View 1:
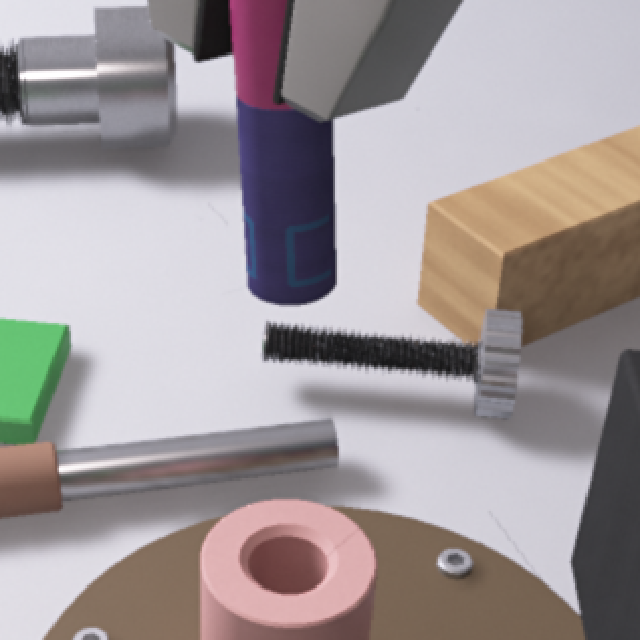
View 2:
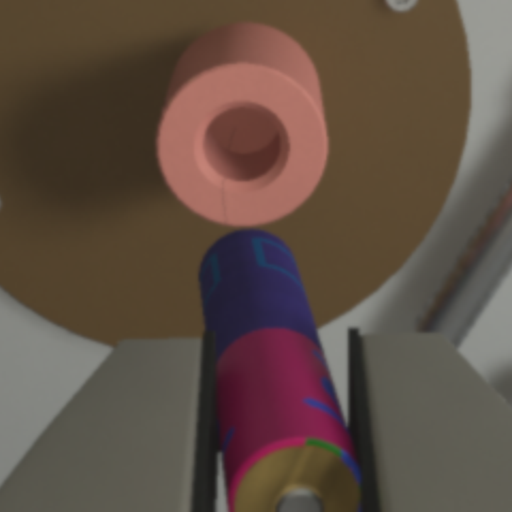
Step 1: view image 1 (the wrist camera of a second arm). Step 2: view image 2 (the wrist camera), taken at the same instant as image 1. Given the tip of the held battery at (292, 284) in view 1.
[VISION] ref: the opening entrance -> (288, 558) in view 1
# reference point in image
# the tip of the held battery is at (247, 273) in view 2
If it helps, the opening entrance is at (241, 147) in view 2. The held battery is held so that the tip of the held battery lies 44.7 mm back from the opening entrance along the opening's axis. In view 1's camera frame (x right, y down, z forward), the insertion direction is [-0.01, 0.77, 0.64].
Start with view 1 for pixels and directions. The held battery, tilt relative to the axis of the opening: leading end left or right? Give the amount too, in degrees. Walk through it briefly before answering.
Leading end at (292, 284)
30 mm back along its center line: (282, 42)
If it were straight, that would be at (302, 50)
The difference has a component of 20.5 px left
At about 9.52 px/mm, that's 20.5 / 9.52 = 2.2 mm
Its tail end leans asin(2.2 / 30) = 4° that way, so its leading end points right
Answer: 4° right
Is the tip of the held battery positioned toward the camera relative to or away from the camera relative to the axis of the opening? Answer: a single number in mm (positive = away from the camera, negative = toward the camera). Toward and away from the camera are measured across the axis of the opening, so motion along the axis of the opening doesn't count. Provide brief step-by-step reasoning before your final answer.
View 1: leading end at (292, 284), opening at (288, 558)
View 2: leading end at (247, 273), opening at (241, 147)
Let g be the gap along the axis, d the offset away from view 1's camera, and s the offset to the right in view 1
s ≈ -1.1 mm
In view 1 it looks 31.9 mm out along the axis: 0.7 g + 0.72 d = 31.9
In view 2 it looks 1.5 mm across the axis (right is positive): 0.76 d - 0.65 s = 1.5
Solving: g = 44.5 mm, d = 1.0 mm
Answer: 1.0
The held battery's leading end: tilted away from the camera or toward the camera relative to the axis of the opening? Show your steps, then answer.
If it were straight, the held battery would be seen about 54° from end-on
It's seen about 58° from end-on
Its tail end leans 58 - 54 = 4° away from the camera, so its leading end points toward the camera
Answer: Toward
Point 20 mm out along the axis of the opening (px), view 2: (238, 195)
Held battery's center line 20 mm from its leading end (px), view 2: (266, 358)
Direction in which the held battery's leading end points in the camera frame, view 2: [-0.11, -0.25, 0.96]
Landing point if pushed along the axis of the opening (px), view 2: (252, 147)
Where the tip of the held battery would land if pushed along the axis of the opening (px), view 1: (281, 552)
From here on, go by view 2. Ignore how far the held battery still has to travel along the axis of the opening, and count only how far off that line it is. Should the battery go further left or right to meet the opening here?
left
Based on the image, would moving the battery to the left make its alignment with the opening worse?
No
